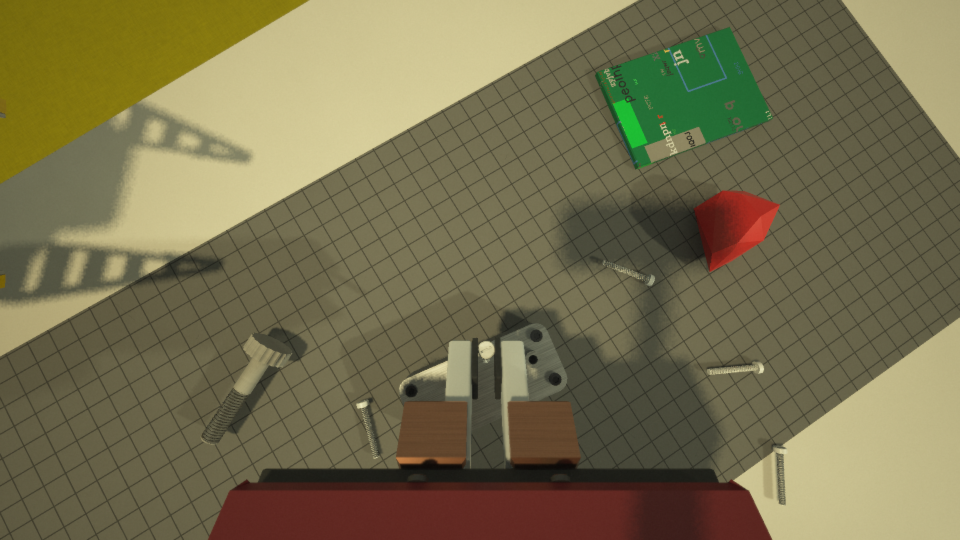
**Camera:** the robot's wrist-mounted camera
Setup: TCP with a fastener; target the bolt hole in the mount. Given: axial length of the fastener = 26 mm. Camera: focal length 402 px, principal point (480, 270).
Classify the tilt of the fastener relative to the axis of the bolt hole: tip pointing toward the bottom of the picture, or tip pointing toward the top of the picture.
Down
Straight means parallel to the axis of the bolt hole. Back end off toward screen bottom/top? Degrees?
Toward screen top, 12.8°
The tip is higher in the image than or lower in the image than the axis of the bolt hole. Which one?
Higher
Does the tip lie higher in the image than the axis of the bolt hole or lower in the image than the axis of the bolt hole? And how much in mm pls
Higher, 1.4 mm
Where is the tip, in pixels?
(485, 359)
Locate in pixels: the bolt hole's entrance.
(533, 359)
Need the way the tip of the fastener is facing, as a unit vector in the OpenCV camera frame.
[0.01, 0.33, 0.94]
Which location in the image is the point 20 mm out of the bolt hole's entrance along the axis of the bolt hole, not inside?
(542, 365)
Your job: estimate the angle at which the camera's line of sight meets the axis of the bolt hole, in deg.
11.3°
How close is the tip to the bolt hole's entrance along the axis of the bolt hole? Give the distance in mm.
Unclear when looking along the axis: roughly 8 to 26 mm. A side view would help.
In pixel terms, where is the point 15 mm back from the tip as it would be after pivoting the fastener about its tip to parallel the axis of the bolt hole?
(488, 363)
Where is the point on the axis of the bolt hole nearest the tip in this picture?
(538, 362)
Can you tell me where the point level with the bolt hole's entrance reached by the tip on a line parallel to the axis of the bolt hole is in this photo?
(484, 356)
